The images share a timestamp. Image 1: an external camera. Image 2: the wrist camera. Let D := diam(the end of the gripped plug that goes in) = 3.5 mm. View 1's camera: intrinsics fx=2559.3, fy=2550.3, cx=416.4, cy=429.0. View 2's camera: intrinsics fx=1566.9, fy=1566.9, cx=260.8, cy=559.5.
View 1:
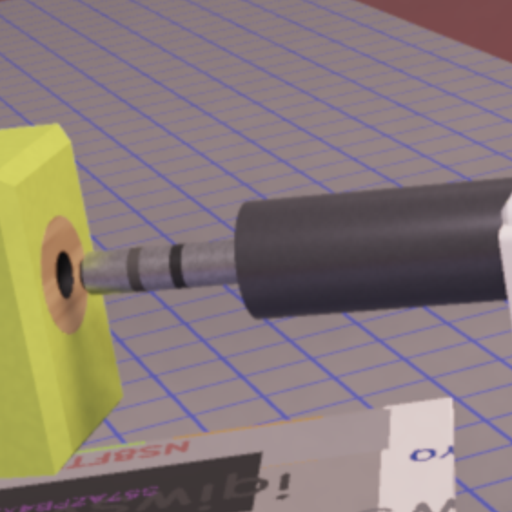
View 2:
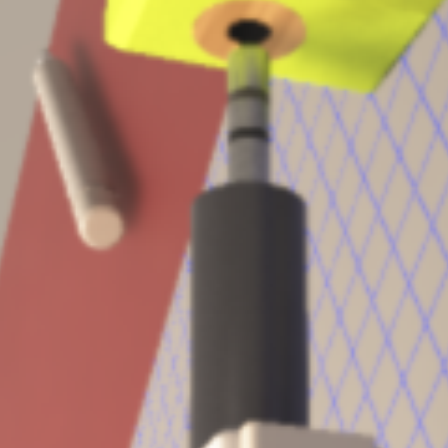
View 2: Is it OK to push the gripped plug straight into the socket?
Yes. It's lined up and straight, so slide it straight in.
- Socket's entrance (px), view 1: (64, 274)
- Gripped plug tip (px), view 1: (84, 274)
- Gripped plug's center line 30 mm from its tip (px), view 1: (454, 243)
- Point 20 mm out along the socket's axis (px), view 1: (306, 254)
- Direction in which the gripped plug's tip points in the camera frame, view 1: [-0.96, 0.06, 0.25]
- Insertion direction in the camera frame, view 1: [-0.96, 0.06, 0.26]
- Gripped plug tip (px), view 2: (248, 52)
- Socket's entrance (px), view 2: (248, 31)
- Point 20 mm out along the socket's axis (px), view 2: (248, 257)
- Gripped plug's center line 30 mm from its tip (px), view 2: (249, 399)
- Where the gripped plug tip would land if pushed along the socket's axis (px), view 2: (248, 33)
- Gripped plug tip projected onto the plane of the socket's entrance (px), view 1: (63, 276)
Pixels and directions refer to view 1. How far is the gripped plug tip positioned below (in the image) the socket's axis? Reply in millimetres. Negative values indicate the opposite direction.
0.1
